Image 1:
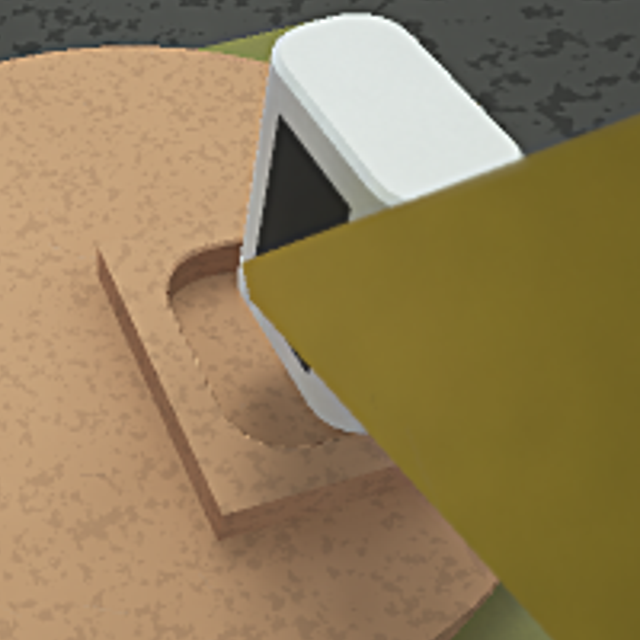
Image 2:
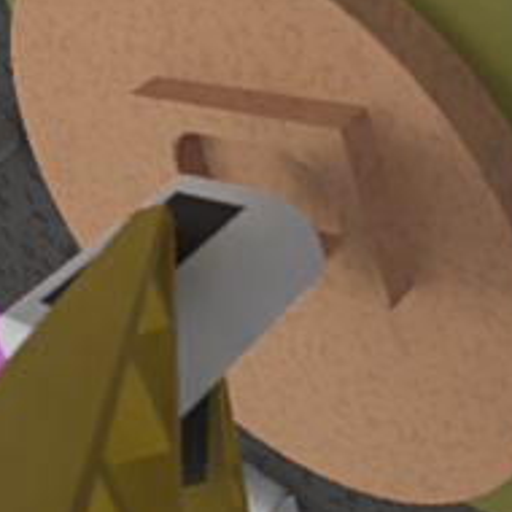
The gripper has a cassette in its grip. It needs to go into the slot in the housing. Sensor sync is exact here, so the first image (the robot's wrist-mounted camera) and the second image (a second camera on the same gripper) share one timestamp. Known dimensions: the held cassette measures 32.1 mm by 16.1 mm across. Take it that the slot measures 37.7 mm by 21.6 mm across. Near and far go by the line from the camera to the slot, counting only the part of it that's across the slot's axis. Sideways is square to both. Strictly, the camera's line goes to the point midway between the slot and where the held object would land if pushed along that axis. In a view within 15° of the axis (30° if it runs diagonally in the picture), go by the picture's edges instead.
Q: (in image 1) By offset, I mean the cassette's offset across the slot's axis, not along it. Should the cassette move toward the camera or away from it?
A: away
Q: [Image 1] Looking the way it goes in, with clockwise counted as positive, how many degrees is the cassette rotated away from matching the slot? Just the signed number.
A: -2
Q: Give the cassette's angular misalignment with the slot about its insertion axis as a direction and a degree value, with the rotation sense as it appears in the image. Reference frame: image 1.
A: anticlockwise 2 deg
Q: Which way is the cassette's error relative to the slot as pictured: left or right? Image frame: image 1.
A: Right
